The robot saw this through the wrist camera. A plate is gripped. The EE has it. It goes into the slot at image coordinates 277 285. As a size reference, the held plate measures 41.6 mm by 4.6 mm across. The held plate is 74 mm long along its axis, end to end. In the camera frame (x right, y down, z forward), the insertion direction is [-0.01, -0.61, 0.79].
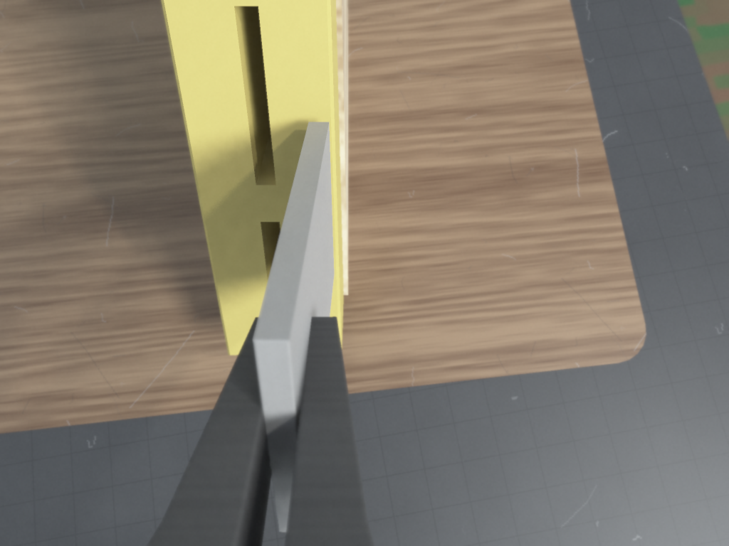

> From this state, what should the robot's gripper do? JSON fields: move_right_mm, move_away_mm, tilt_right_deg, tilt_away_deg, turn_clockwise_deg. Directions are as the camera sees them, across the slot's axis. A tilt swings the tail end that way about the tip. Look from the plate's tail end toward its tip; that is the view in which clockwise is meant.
{"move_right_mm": -8.8, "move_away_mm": 31.3, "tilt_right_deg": 2, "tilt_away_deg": 2, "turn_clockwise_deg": 0}
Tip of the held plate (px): [322, 203]
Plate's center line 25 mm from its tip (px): [313, 260]
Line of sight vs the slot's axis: 39.4 degrees
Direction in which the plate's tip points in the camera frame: [0.02, -0.57, 0.82]
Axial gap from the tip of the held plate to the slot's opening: 4.9 mm
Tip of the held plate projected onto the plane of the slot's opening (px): [323, 193]
